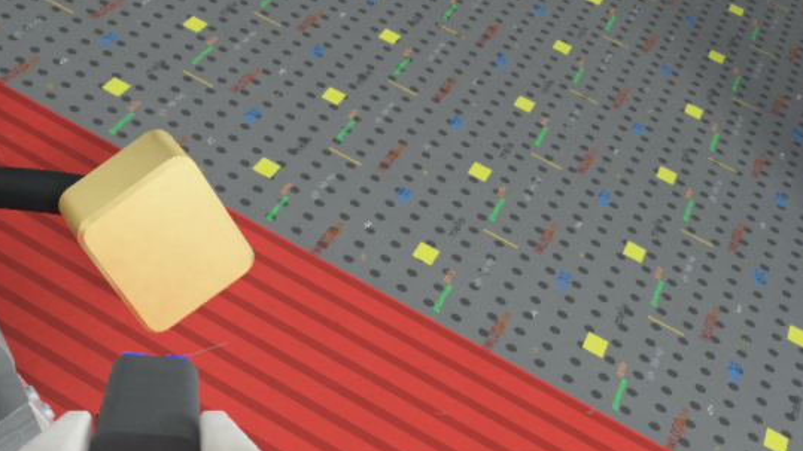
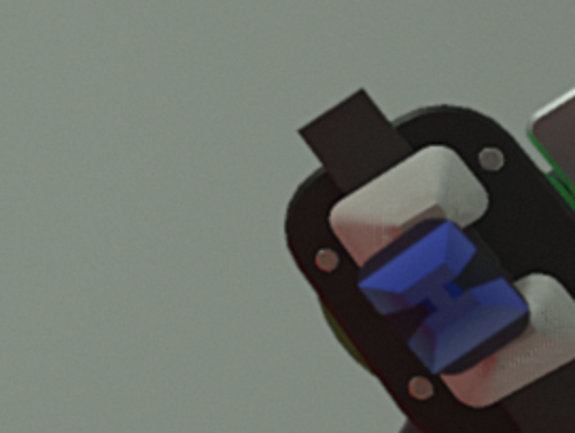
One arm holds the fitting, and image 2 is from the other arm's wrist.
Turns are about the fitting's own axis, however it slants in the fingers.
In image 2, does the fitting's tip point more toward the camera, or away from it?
toward

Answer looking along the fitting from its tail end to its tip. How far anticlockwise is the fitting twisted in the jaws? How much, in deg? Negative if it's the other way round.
-4

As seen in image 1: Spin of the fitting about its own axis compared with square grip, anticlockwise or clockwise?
clockwise

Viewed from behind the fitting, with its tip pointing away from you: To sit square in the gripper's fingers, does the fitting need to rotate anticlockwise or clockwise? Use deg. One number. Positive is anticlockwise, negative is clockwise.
4

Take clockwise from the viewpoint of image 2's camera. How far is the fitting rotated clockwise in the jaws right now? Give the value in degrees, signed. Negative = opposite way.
-4
